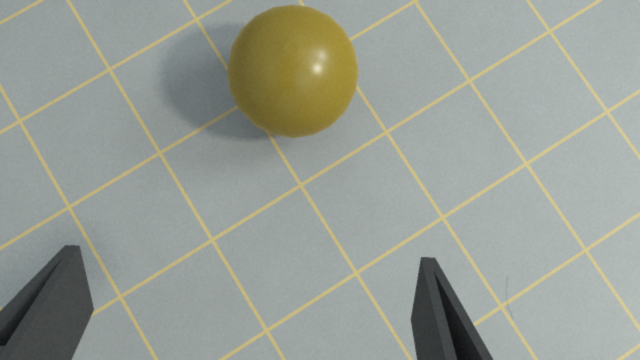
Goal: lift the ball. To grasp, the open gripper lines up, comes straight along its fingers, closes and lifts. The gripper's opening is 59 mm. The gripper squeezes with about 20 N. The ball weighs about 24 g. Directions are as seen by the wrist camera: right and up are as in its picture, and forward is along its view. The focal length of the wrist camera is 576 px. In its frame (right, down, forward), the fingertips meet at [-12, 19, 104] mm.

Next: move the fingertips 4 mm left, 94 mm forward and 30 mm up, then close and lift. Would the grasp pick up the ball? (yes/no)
no

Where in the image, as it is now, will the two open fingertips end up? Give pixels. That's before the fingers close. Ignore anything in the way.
[185, 142] and [357, 148]

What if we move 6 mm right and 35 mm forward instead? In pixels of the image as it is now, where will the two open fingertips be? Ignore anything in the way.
[172, 253] and [416, 262]

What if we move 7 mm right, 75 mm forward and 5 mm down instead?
[206, 254] and [396, 261]
